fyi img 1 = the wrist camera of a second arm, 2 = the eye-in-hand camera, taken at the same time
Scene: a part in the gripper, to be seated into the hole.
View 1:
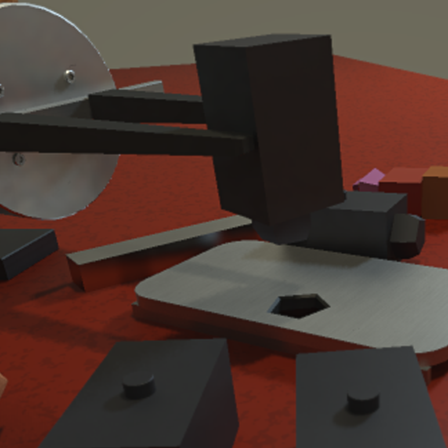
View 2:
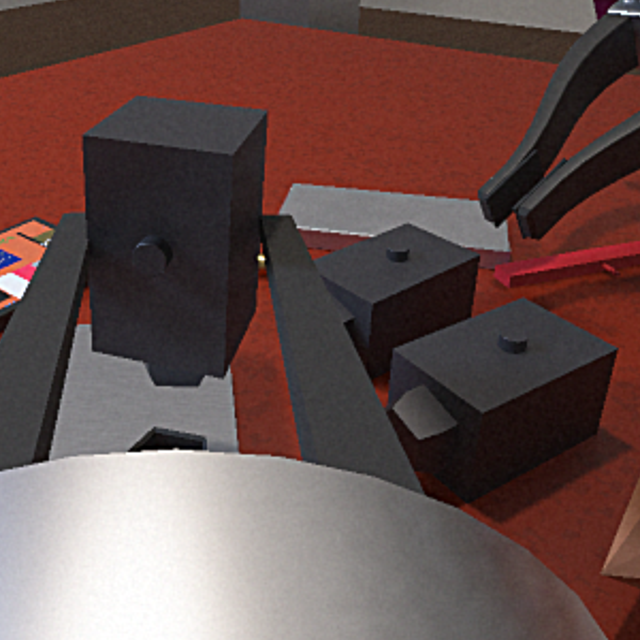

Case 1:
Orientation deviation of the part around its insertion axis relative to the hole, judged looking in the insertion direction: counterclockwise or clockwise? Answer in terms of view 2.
clockwise
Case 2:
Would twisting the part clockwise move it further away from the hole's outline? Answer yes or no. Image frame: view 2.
Yes
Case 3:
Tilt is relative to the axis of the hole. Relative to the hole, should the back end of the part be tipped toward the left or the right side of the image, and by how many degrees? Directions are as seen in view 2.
Toward the left side, 2 degrees
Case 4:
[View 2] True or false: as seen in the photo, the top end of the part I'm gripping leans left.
False
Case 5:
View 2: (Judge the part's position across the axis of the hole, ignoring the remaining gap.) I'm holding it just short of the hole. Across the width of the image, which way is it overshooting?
To the right.
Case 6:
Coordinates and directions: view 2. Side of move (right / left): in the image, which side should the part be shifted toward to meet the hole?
Left
